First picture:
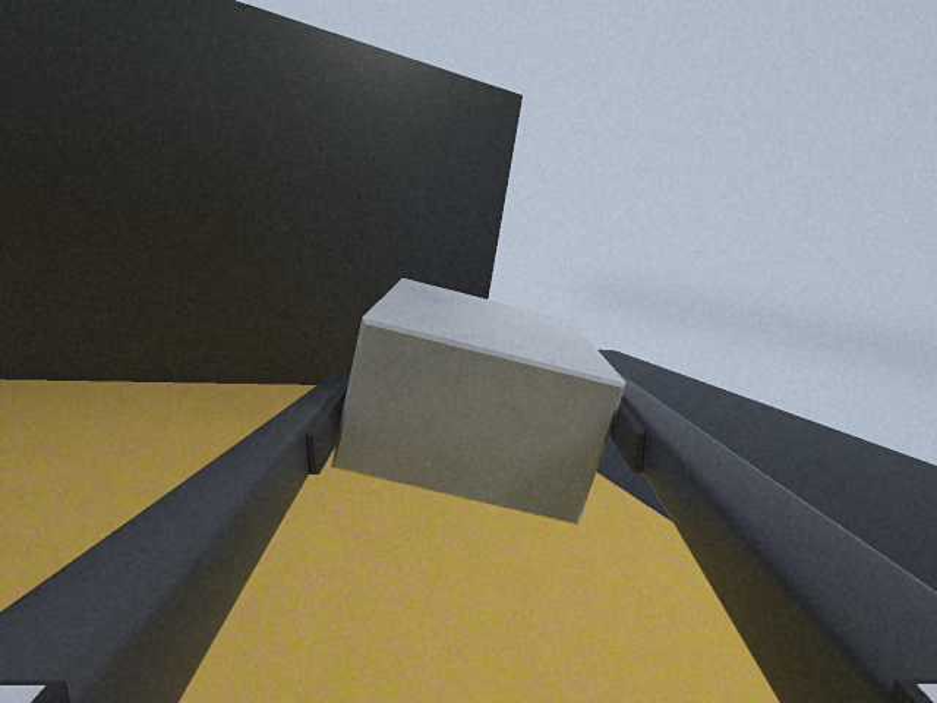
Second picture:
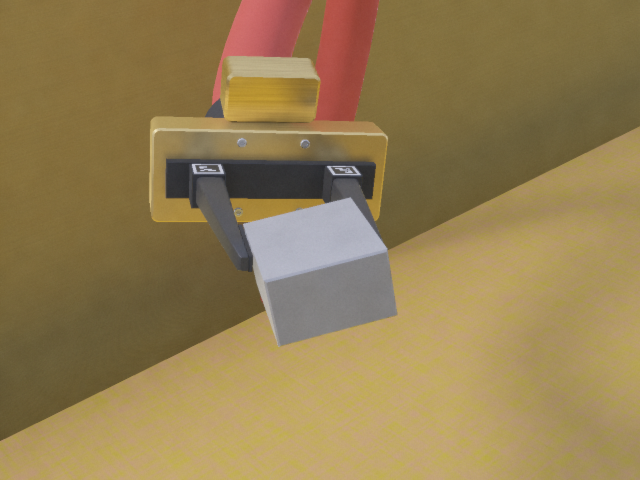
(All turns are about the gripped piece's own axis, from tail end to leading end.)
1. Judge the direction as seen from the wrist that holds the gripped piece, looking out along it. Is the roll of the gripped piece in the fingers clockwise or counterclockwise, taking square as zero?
Clockwise
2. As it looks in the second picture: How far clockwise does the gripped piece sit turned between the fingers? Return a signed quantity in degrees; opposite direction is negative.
-15
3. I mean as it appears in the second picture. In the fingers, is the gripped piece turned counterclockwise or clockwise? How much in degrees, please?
Counterclockwise, 15°
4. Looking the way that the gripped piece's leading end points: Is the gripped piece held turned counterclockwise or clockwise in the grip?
Clockwise
